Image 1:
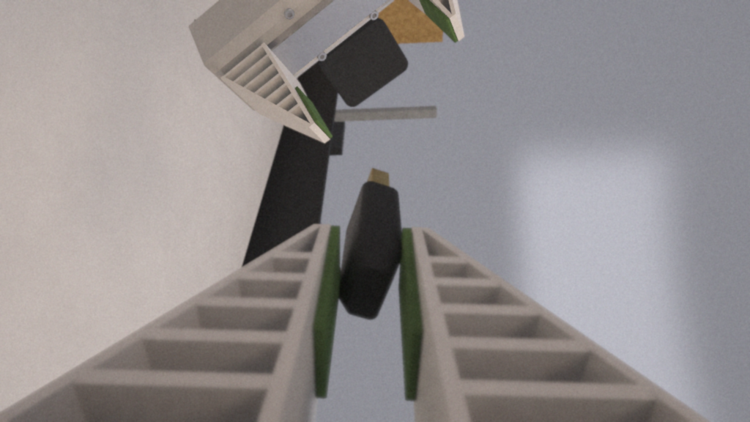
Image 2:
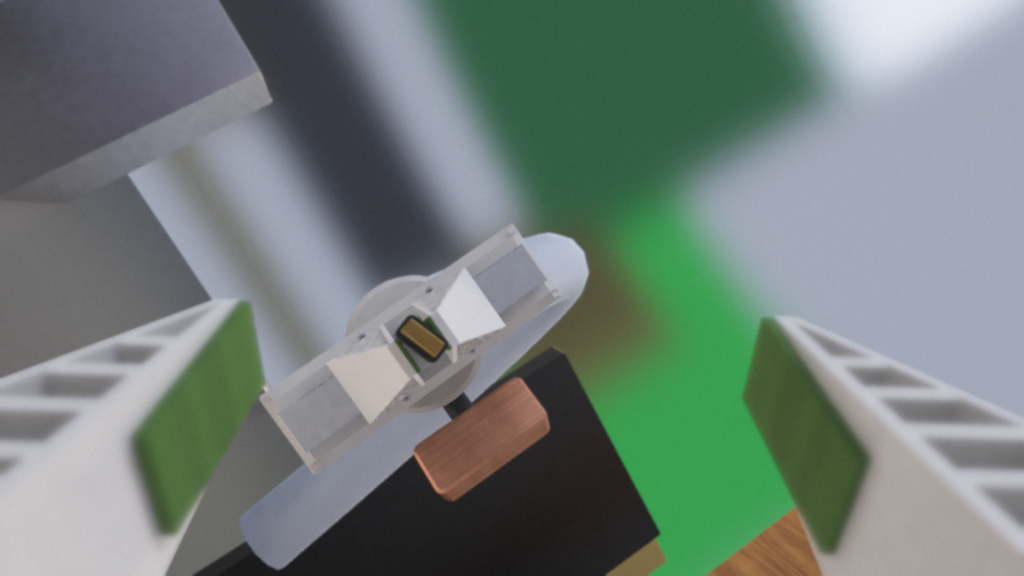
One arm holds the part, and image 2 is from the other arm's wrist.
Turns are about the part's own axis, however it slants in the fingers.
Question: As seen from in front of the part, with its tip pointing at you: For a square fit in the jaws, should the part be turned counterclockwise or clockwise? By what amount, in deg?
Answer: 17.2° clockwise

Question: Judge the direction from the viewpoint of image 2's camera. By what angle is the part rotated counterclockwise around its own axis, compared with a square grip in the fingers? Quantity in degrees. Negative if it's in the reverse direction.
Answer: 17.2
